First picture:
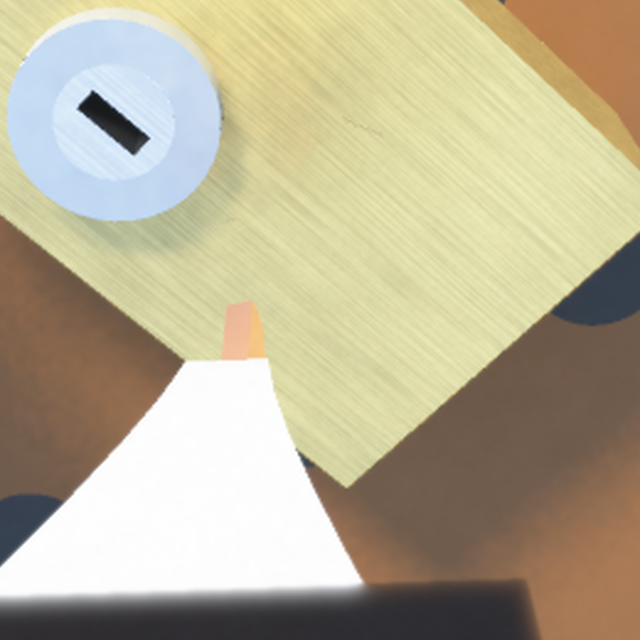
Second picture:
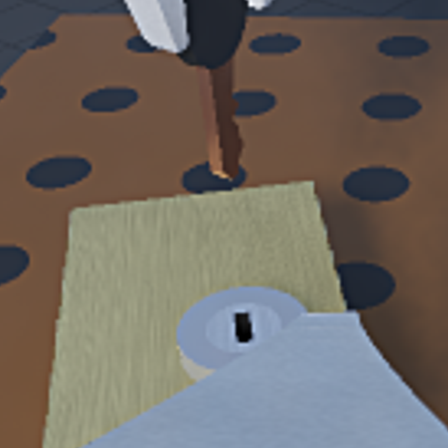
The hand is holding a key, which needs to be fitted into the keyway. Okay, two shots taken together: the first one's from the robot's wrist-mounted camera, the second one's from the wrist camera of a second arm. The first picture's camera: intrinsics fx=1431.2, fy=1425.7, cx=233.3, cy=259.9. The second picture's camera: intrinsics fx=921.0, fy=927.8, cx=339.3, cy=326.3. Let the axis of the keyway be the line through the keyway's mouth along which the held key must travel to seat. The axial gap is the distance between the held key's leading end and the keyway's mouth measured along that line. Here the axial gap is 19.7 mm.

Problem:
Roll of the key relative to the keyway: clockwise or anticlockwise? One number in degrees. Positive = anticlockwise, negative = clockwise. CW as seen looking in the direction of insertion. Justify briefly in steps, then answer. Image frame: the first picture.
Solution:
Across its tip, its midline runs from (236,326) to (261,322)
Matched to the keyway, that would run from (240,332) to (257,316)
So it's rolled about 34° clockwise
Final answer: -34

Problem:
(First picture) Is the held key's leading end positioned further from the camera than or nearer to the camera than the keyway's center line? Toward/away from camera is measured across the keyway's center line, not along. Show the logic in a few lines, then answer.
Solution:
The first picture: tip at (248,324), keyway at (113,123)
The second picture: tip at (230,174), keyway at (243,327)
Let g be the gap along the axis, d the offset away from the first picture's camera, and s the offset to the right in the first picture
s ≈ 19.1 mm
In the first picture it looks 16.7 mm out along the axis: 0.35 g + 0.92 d - 0.15 s = 16.7
In the second picture it looks 30.1 mm out along the axis: 0.77 g + 0.34 d + 0.54 s = 30.1
Solving: g = 19.6 mm, d = 13.8 mm
Final answer: further

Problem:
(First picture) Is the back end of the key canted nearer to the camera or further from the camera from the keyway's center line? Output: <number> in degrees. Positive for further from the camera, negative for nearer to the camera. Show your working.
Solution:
If it were straight, the key would be seen about 28° from end-on
It's seen about 28° from end-on
Its back end leans 28 - 28 = 0°
Final answer: 0

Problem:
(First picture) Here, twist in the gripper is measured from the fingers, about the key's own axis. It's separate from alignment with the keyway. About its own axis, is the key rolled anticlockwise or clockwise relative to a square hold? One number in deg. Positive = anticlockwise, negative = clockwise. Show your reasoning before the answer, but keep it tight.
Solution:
Across its tip, its midline runs from (236,326) to (261,322)
Square in the fingers, that would run from (236,324) to (261,324)
So it's rolled about 10° anticlockwise
Final answer: 10

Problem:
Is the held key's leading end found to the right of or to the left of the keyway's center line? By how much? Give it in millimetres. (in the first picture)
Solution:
19.1 mm right

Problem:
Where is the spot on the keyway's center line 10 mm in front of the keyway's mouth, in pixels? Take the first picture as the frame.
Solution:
(104,152)

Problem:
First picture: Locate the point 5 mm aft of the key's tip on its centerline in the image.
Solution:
(247,345)

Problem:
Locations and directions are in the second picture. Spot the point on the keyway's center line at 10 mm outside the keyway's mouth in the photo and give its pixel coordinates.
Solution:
(237,285)

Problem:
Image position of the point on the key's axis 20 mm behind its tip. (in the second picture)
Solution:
(218,79)

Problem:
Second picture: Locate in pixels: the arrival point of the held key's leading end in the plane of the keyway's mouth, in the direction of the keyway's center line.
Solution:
(240,256)

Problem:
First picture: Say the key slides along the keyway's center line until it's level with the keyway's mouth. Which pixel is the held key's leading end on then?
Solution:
(252,251)
